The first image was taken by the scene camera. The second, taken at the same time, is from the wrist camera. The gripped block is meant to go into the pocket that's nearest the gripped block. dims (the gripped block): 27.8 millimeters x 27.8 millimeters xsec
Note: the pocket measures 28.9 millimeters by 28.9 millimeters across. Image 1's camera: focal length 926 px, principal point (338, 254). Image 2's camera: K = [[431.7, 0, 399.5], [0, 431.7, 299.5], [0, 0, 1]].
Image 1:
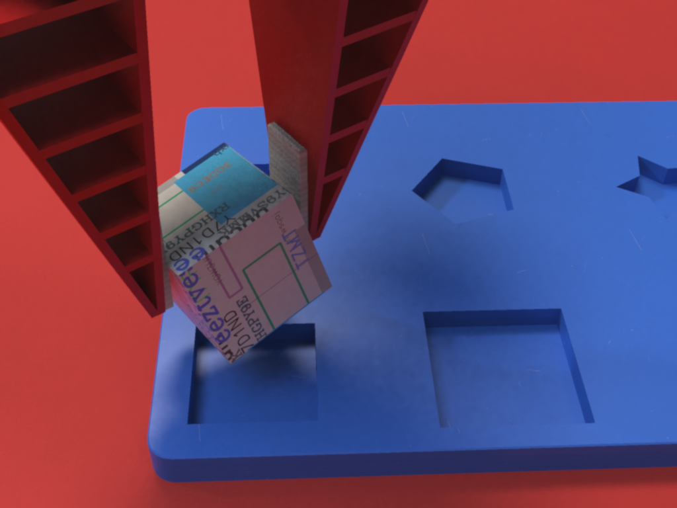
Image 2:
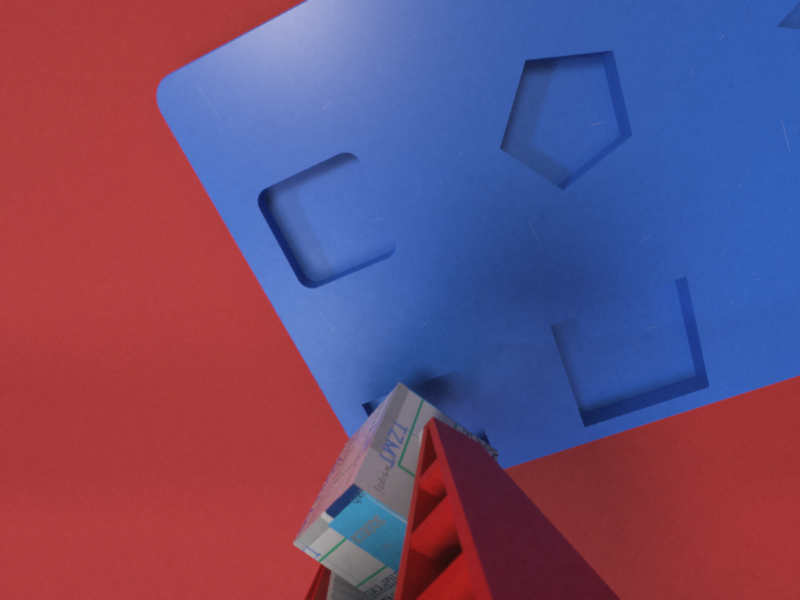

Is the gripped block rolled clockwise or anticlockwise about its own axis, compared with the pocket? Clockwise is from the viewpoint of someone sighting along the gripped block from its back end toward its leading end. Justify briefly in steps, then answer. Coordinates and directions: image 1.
Across its leading end, its midline runs from (200, 331) to (298, 258)
Matched to the pocket, that would run from (193, 308) to (309, 280)
So it's rolled about 34° anticlockwise
=> Anticlockwise
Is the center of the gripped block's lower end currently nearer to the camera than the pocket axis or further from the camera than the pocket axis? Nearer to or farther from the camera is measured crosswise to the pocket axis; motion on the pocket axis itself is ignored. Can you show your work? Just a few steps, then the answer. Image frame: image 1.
Image 1: leading end at (250, 294), pocket at (254, 371)
Image 2: leading end at (417, 445), pocket at (428, 427)
Let g be the gap along the axis, d the offset away from image 1's camera, and s the offset to the right in image 1
s ≈ 0.4 mm
In image 1 it looks 17.2 mm out along the axis: 0.63 g + 0.78 d = 17.2
In image 2 it looks 4.3 mm out along the axis: 0.61 g - 0.73 d - 0.31 s = 4.3
Solving: g = 17.1 mm, d = 8.2 mm
=> Further
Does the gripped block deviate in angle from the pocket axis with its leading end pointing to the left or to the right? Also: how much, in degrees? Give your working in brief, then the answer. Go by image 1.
Leading end at (250, 294)
20 mm back along its center line: (217, 232)
If it were straight, that would be at (245, 228)
The difference has a component of 28.2 px to the left
At about 4.77 px/mm, that's 28.2 / 4.77 = 5.9 mm
Its back end leans asin(5.9 / 20) = 17° that way, so its leading end points to the right
=> 17° right
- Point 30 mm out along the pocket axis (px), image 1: (247, 280)
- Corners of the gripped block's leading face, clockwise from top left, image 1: (172, 300), (267, 232), (332, 287), (231, 364)
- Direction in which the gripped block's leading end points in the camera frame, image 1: [0.28, 0.68, 0.68]
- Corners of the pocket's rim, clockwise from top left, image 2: (361, 404), (457, 369), (492, 448), (402, 478)
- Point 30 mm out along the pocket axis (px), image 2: (434, 512)
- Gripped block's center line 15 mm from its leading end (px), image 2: (400, 497)
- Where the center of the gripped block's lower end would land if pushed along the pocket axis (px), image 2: (416, 405)
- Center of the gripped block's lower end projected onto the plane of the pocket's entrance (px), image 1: (254, 343)
